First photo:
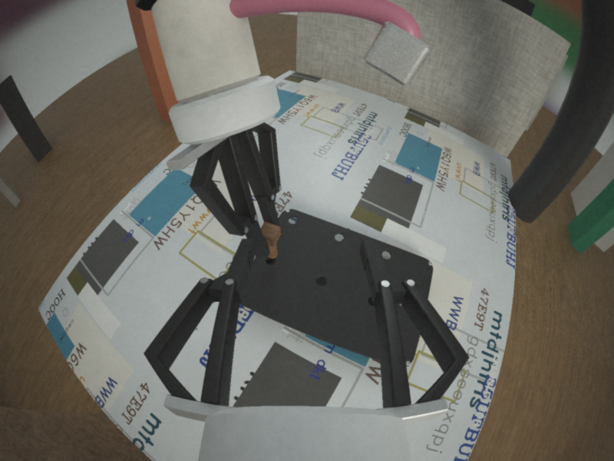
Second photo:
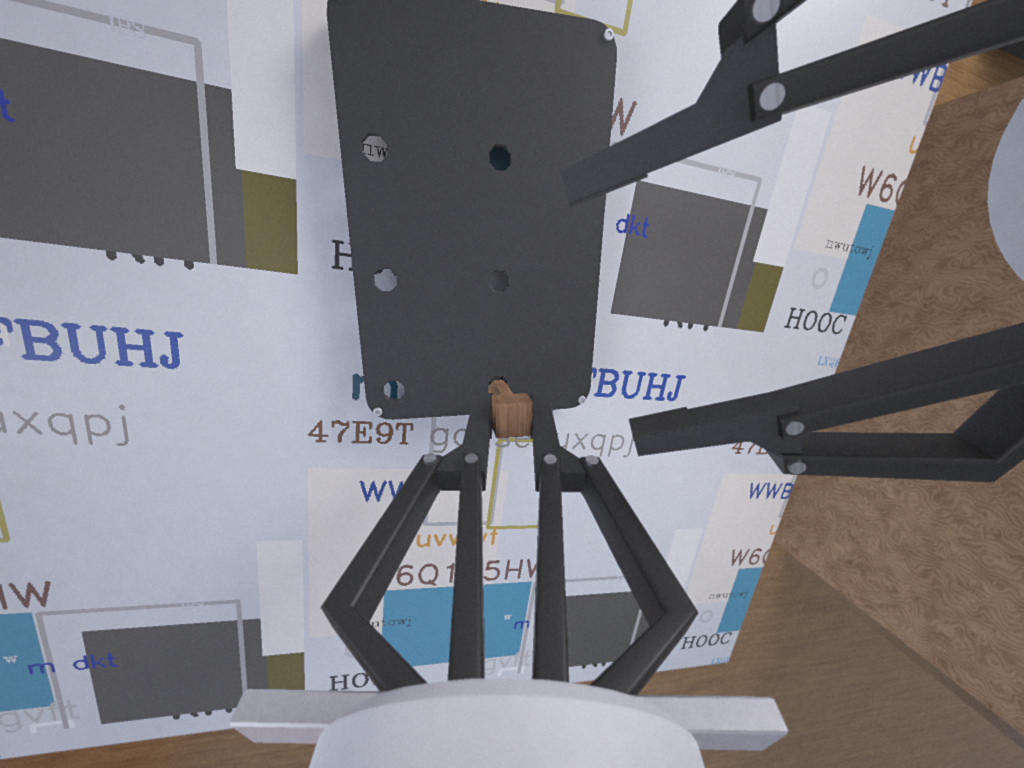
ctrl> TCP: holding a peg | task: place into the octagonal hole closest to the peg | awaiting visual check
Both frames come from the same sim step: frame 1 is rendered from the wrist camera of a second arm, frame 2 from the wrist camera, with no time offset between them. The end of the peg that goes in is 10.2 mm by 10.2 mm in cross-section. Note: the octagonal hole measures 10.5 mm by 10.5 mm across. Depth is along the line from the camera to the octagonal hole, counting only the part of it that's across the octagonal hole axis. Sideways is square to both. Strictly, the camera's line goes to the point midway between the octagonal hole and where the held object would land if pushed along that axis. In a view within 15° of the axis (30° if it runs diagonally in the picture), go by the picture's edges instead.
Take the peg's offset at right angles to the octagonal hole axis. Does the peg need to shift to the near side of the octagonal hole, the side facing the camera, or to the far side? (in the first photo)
near

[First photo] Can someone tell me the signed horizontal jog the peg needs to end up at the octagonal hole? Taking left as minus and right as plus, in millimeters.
-2.7 mm

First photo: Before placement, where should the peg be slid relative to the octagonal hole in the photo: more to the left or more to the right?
It should be slid more to the left.
